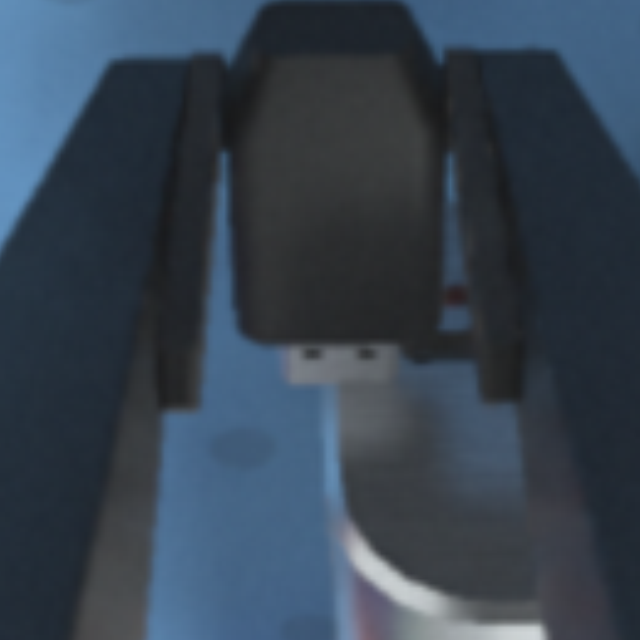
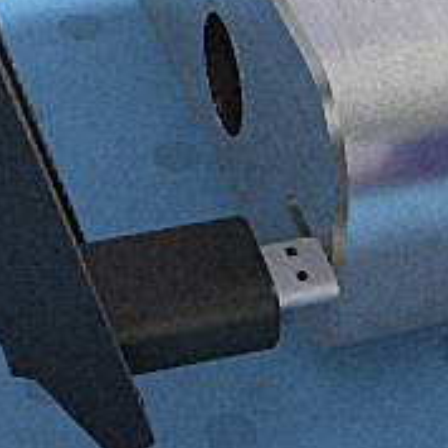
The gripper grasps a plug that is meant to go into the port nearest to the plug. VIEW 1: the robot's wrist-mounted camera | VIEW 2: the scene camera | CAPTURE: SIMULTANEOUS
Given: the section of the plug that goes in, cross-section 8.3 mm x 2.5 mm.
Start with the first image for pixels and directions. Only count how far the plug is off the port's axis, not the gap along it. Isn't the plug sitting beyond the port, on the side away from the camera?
No

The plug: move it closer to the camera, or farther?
Farther

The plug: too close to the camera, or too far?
Too close

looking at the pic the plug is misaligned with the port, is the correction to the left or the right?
to the right

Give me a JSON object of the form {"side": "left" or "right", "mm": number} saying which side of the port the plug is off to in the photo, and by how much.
{"side": "left", "mm": 8.5}

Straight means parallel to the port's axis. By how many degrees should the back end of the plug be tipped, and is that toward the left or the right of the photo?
2°, toward the left.

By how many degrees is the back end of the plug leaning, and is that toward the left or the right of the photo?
2°, toward the right.
